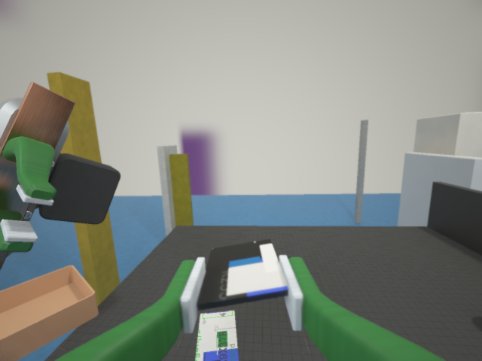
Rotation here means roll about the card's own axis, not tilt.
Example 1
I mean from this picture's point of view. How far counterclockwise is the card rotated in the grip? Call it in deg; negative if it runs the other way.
8
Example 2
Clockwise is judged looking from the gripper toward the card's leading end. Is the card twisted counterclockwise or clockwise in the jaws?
Counterclockwise
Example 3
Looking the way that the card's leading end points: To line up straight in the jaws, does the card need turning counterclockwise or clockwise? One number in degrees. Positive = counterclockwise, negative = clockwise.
-8
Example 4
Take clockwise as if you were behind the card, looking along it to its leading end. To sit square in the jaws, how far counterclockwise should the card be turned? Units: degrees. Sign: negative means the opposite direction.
-8
